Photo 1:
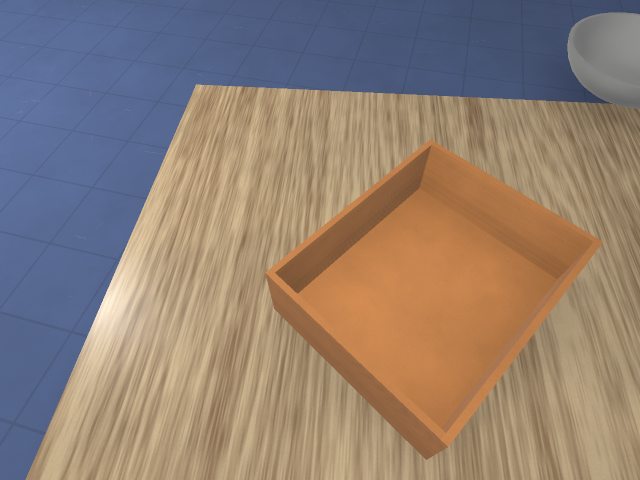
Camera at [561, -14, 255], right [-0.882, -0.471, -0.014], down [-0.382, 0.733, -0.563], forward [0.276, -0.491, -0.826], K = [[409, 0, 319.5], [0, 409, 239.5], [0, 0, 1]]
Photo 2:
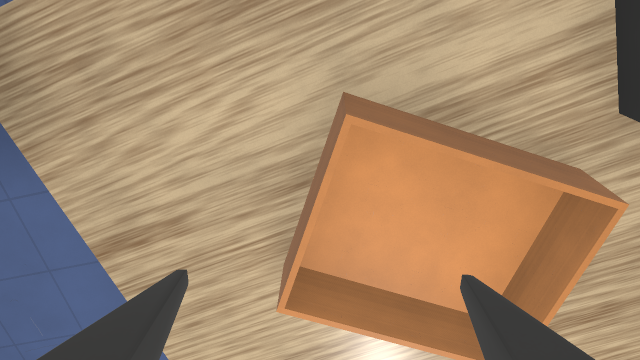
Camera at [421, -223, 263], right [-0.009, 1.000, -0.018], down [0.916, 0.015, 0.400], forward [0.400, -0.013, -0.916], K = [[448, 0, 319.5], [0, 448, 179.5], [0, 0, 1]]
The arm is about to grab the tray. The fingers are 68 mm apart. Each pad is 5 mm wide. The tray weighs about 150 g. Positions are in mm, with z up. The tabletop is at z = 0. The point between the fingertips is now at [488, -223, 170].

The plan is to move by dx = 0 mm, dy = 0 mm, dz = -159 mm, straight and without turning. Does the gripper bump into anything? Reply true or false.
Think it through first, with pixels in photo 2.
Path of the gripper's tip: [323, 278] to [326, 112]
Height above the table: 170 mm to 11 mm
After 121 mm, a finger hits the tray at [394, 136].
Answer: true
